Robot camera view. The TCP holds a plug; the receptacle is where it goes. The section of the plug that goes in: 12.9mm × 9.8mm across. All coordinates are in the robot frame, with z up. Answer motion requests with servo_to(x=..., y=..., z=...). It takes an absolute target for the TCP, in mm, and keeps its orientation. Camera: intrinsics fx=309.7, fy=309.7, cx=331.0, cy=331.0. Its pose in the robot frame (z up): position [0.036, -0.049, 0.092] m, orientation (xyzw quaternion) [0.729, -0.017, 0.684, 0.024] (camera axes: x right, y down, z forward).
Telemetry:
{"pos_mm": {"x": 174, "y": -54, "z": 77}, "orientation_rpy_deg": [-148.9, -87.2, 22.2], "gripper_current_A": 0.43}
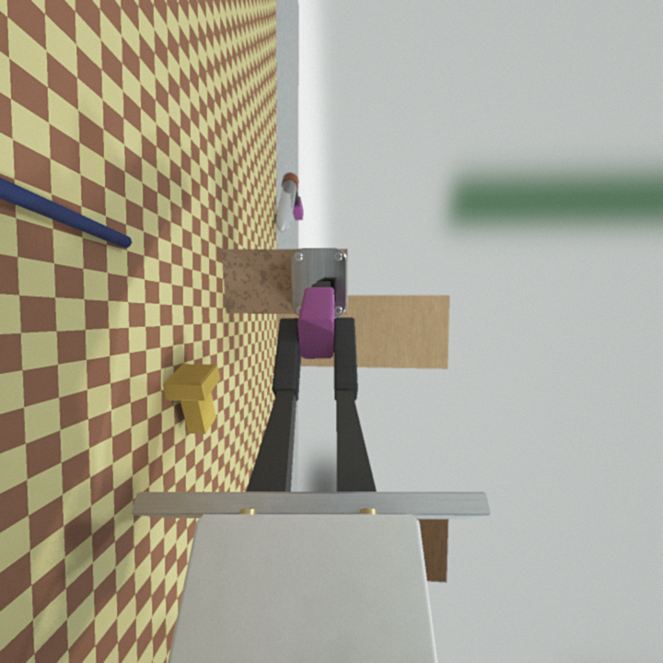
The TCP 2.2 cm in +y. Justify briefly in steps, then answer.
Now at {"x": 174, "y": -54, "z": 77}
Move by {"x": 0, "y": 22, "z": 0}
x: 174 + 0 = 174
y: -54 + 22 = -32
z: 77 + 0 = 77
Answer: servo_to(x=174, y=-32, z=77)

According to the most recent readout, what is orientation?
[-148.9, -87.2, 22.2]
